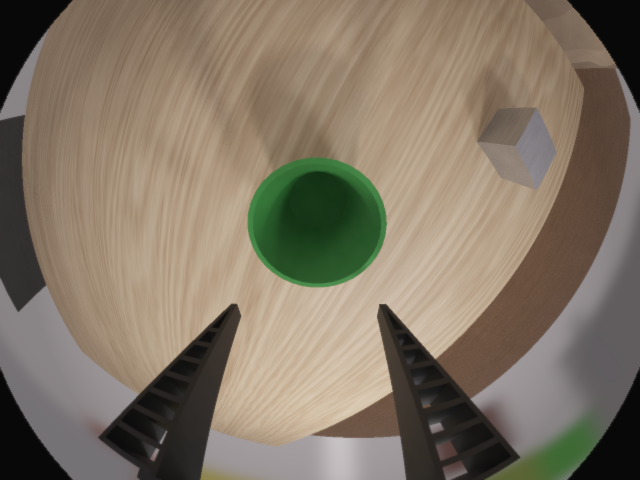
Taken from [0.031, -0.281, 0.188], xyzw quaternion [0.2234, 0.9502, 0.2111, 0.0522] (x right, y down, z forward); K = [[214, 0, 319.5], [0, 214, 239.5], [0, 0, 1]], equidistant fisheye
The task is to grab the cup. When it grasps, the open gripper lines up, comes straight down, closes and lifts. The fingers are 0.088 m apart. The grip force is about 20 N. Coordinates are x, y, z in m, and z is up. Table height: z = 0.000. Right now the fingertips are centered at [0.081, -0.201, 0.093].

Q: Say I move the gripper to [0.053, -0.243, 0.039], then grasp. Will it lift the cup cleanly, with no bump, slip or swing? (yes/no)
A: yes
